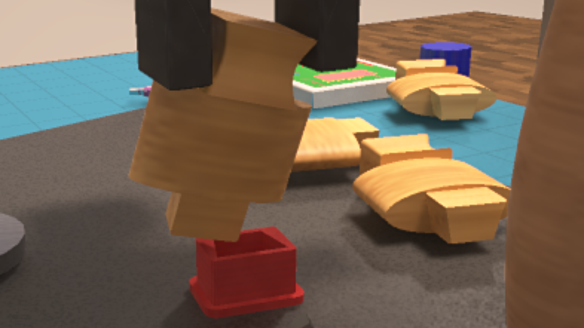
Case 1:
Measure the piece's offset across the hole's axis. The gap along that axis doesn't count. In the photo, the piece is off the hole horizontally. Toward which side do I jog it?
The right side
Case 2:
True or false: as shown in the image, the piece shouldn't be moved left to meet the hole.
True
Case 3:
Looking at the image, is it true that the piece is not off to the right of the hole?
Yes
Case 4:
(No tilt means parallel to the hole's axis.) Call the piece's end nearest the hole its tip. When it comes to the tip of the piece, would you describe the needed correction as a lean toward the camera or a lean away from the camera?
Away
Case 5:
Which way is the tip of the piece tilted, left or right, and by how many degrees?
Left, 17 degrees
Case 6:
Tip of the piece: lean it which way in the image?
Right
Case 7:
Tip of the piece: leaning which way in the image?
Left
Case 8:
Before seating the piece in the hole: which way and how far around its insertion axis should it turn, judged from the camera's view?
clockwise 5°
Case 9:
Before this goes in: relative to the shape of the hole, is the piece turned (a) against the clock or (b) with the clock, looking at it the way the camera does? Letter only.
a
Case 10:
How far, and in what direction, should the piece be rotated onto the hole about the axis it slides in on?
5 degrees clockwise
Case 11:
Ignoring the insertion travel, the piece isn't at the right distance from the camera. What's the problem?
It's too close to the camera.
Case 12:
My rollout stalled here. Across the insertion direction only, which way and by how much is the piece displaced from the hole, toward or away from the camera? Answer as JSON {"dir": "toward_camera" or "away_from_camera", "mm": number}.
{"dir": "toward_camera", "mm": 2.0}
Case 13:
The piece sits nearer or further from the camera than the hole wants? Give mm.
Nearer, 2.0 mm.
